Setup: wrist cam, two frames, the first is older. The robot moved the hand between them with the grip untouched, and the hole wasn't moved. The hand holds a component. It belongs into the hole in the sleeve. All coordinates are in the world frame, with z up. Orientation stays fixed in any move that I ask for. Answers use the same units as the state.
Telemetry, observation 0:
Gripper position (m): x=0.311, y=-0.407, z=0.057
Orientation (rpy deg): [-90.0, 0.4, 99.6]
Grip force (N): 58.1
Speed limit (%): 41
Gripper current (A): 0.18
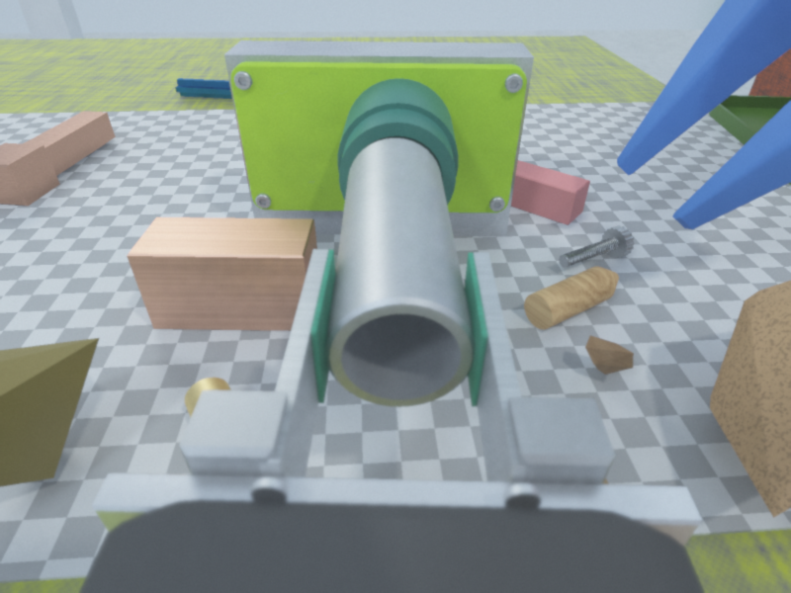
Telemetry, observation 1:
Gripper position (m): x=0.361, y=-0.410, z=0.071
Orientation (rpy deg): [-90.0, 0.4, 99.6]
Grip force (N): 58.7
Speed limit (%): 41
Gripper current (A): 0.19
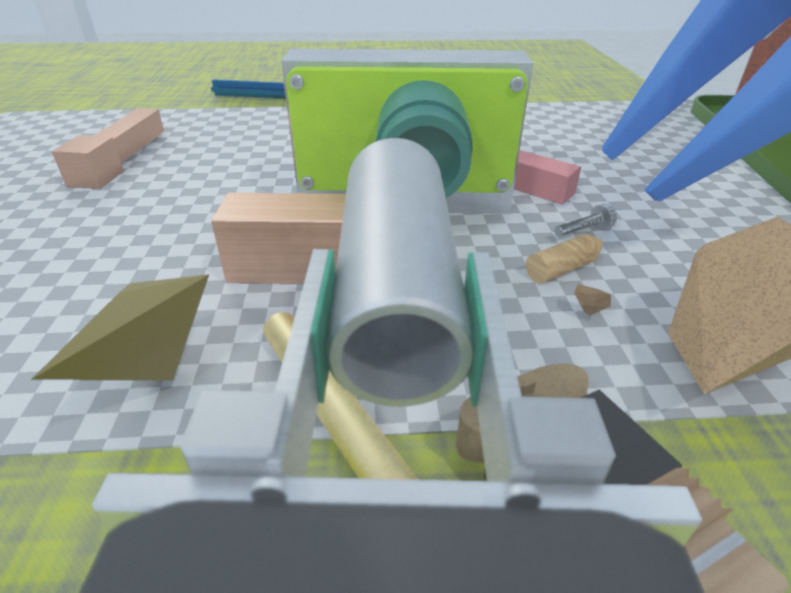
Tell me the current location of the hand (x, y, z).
x=0.361, y=-0.410, z=0.071
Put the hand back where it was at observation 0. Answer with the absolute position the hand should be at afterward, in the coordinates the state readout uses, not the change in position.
x=0.311, y=-0.407, z=0.057
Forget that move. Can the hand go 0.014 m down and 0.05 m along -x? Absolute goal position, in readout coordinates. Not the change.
x=0.311, y=-0.410, z=0.057
